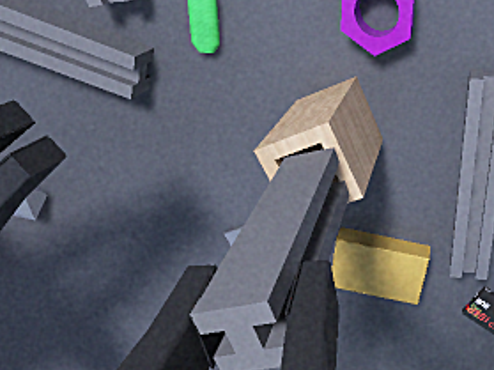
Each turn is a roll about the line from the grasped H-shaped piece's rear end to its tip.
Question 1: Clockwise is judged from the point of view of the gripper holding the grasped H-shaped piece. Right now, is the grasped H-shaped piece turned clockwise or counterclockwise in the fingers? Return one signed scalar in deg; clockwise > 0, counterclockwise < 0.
-9

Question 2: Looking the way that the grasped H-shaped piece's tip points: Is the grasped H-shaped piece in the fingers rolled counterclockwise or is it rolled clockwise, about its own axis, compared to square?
counterclockwise

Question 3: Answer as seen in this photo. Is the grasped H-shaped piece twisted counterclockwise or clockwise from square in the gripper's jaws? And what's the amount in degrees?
counterclockwise, 9°
